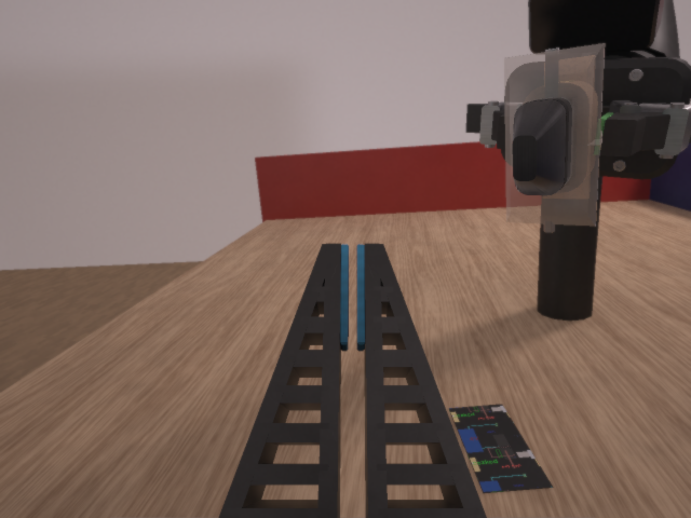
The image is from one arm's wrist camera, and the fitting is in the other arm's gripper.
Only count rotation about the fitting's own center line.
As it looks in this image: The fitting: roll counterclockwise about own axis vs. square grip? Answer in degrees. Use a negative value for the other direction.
6
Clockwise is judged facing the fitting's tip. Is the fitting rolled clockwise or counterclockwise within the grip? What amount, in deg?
Counterclockwise, 6 degrees
